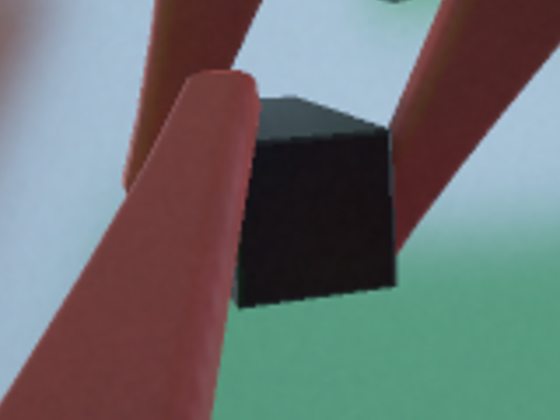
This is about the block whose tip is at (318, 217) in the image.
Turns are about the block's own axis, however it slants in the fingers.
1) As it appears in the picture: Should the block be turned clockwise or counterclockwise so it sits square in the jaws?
Clockwise
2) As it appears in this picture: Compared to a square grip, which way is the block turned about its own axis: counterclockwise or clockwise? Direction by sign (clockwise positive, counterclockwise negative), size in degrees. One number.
-27
